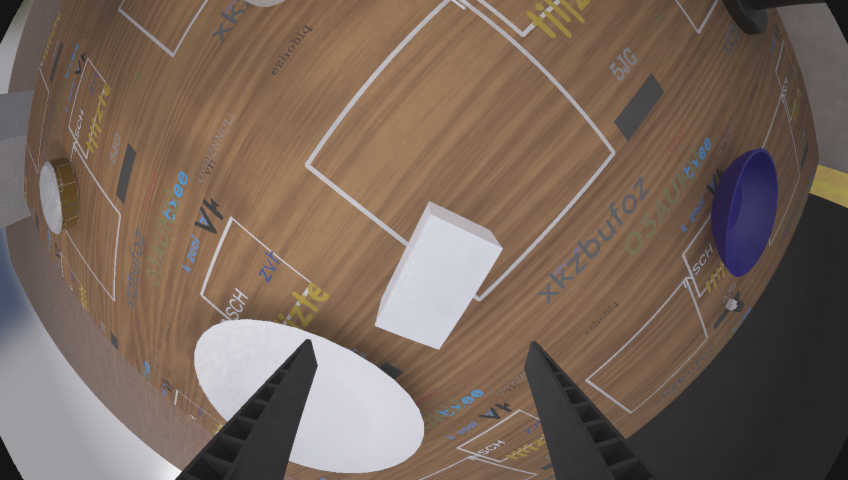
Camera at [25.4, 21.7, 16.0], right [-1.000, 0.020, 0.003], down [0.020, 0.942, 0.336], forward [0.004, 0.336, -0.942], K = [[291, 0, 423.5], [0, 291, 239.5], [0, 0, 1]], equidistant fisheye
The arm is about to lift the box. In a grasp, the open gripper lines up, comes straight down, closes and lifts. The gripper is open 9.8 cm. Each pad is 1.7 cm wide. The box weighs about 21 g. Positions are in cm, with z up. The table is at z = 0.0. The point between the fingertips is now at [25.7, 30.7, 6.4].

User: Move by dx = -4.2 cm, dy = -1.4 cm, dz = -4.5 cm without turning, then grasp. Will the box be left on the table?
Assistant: Yes

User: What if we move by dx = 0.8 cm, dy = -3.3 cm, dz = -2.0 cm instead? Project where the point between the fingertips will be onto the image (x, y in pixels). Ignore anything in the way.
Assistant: [400, 272]

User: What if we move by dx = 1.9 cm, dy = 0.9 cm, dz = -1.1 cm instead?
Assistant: [382, 356]

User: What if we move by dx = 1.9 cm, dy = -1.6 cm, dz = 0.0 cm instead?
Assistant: [373, 331]

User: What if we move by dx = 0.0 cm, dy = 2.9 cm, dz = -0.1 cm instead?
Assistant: [422, 398]

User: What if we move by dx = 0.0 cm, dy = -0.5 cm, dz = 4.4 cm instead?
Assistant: [419, 436]

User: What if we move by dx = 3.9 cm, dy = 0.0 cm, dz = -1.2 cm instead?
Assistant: [341, 341]

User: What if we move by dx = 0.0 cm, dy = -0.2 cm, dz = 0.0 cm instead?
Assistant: [420, 356]

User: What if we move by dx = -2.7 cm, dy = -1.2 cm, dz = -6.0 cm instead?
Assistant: [466, 274]
